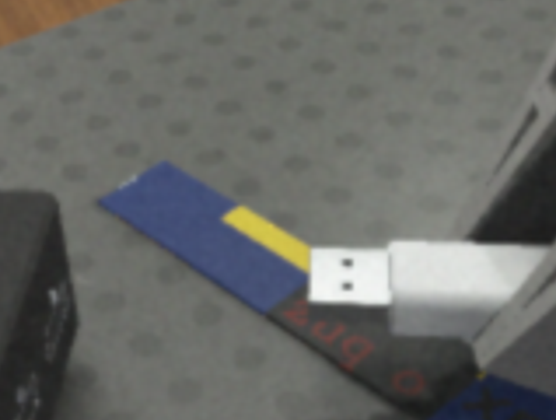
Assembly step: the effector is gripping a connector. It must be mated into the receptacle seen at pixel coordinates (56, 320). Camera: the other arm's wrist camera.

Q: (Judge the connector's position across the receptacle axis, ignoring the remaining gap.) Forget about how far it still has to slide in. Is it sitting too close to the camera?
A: No
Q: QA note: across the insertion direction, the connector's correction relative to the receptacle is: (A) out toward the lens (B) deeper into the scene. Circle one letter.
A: A
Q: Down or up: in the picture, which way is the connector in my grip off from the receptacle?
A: up
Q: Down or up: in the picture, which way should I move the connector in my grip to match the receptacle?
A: down
